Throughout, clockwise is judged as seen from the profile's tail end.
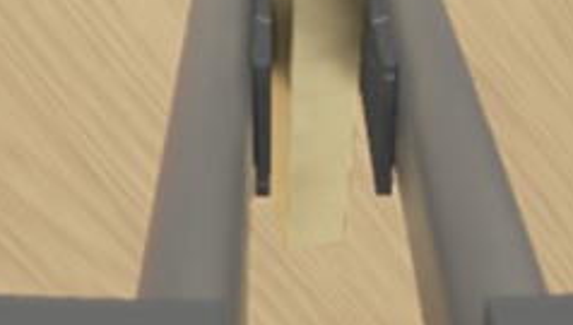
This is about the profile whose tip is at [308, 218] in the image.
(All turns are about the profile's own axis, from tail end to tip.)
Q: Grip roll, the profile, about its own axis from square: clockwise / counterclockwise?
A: counterclockwise
